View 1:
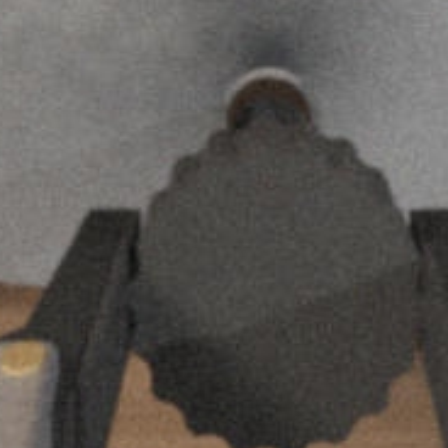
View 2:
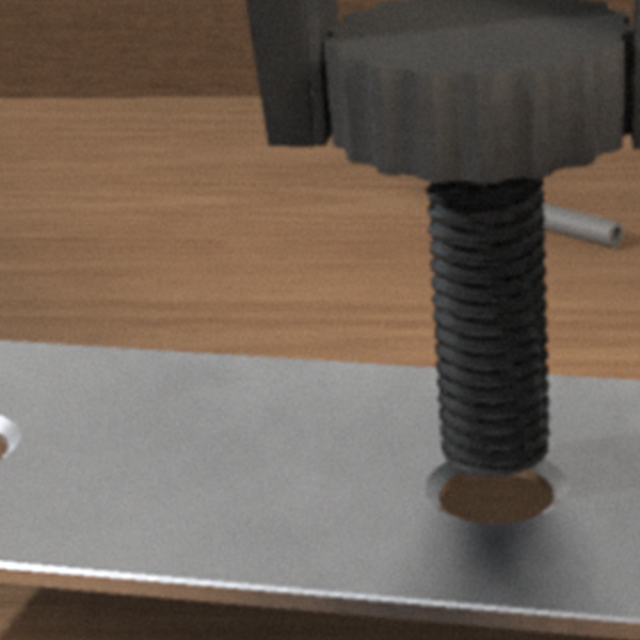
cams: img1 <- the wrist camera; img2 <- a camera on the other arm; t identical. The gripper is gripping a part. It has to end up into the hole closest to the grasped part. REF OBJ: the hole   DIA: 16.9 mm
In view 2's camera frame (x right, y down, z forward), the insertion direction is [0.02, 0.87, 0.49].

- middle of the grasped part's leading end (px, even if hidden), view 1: [269, 137]
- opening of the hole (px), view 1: [269, 121]
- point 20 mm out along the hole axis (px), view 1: [269, 162]
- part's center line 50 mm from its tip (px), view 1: [274, 262]
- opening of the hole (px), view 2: [496, 485]
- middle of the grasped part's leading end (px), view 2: [495, 450]
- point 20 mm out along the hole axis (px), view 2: [493, 361]
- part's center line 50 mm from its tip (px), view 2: [482, 113]
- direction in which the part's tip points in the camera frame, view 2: [0.03, 0.86, 0.52]
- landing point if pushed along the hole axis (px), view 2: [496, 481]
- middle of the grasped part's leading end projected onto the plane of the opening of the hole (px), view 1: [269, 127]

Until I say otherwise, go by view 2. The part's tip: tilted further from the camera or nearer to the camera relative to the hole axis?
further

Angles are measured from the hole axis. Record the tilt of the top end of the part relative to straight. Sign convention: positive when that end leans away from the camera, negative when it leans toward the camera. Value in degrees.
-2°

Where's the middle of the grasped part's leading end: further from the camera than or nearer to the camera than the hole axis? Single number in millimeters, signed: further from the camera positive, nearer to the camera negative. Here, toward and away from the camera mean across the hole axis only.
1.2

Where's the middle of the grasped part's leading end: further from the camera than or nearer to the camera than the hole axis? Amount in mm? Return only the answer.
further, 1.2 mm
